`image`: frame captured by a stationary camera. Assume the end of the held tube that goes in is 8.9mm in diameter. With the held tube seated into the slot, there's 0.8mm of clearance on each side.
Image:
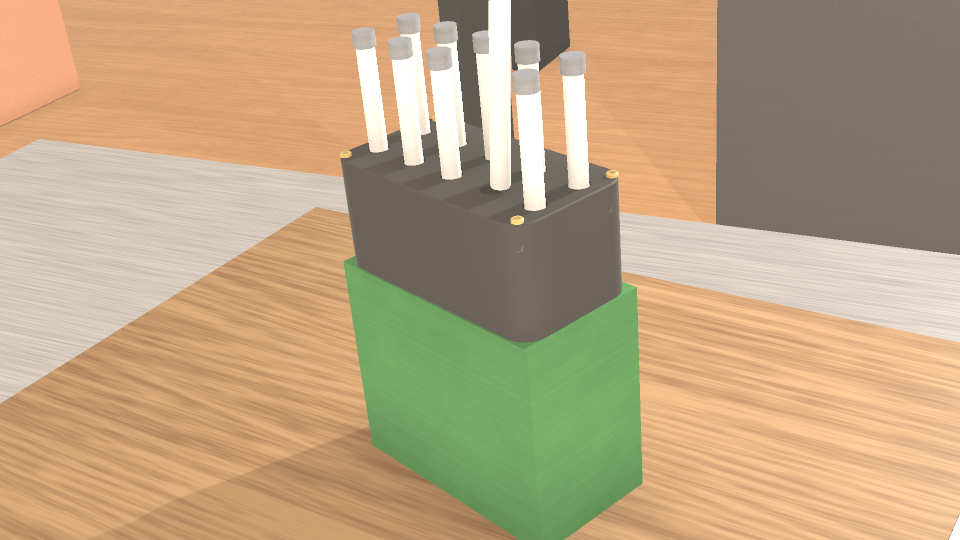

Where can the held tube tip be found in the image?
(500, 186)

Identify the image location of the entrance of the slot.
(491, 189)

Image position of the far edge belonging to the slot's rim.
(491, 184)

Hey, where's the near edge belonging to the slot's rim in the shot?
(492, 194)

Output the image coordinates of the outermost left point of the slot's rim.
(479, 190)

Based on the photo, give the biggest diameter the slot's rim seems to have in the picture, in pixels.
24

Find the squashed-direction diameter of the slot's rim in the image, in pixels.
10

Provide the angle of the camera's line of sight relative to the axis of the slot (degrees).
66

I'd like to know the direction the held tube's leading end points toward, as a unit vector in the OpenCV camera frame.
[0.01, 0.90, 0.44]

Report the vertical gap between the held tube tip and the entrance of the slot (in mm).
2.1

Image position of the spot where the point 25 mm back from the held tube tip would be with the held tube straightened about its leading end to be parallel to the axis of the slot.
(495, 132)

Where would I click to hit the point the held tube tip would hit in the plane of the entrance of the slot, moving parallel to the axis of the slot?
(500, 191)

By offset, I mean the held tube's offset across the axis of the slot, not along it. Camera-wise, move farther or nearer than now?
Farther

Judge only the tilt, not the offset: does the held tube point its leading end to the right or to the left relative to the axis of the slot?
left

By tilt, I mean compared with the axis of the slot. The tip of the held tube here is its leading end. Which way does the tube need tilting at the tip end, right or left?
Right

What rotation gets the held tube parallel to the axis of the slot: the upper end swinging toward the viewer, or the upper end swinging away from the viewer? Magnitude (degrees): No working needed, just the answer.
2 deg toward
